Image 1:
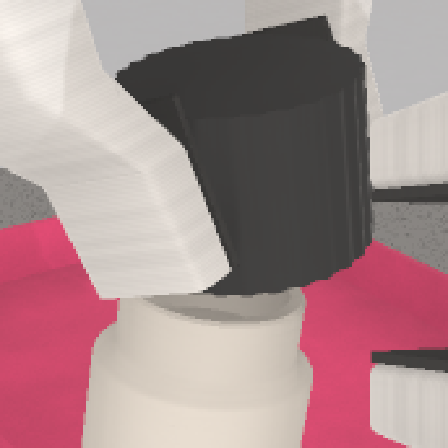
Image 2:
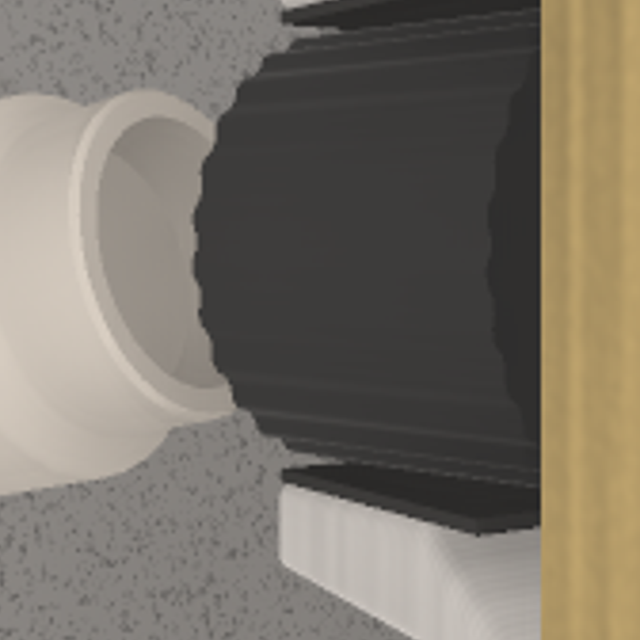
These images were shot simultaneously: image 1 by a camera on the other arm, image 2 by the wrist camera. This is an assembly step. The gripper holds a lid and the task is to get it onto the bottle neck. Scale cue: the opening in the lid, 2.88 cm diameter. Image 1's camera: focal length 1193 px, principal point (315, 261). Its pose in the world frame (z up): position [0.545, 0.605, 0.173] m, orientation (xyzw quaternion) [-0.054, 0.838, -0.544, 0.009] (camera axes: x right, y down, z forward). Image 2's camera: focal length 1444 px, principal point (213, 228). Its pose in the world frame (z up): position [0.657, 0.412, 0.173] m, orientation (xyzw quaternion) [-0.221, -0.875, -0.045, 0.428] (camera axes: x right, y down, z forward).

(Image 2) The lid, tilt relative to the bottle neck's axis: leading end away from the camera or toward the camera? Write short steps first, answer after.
If it were straight, the lid would be seen about 61° from end-on
It's seen about 52° from end-on
Its back end leans 61 - 52 = 9° toward the camera, so its leading end points away from the camera
So: away
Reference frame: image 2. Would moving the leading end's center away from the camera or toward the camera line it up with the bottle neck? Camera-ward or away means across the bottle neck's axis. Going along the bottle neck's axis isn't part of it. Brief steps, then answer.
Image 2: leading end at (338, 245), bottle neck at (188, 250)
Image 1: leading end at (254, 238), bottle neck at (215, 285)
Let g be the gap along the axis, d the offset away from image 2's camera, and s the offset downward in image 2
s ≈ 2.7 mm
In image 2 it looks 11.9 mm out along the axis: 0.82 g + 0.58 d - 0.01 s = 11.9
In image 1 it looks 4.6 mm across the axis (right is positive): 0.91 d - 0.4 s = 4.6
Solving: g = 10.1 mm, d = 6.2 mm
So: toward
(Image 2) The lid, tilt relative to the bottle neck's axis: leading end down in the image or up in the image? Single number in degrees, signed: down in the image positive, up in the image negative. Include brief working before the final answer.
Leading end at (338, 245)
10 mm back along its center line: (440, 246)
If it were straight, that would be at (446, 217)
The difference has a component of 26.2 px down in the image
At about 12.94 px/mm, that's 26.2 / 12.94 = 2.0 mm
Its back end leans asin(2.0 / 10) = 12° that way, so its leading end points up in the image
So: -12
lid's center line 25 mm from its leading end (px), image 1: (237, 72)
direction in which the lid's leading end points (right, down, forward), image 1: [0.07, 0.88, 0.46]
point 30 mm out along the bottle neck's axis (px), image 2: (524, 158)
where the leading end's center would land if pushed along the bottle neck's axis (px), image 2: (237, 271)
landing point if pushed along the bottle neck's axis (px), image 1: (244, 302)
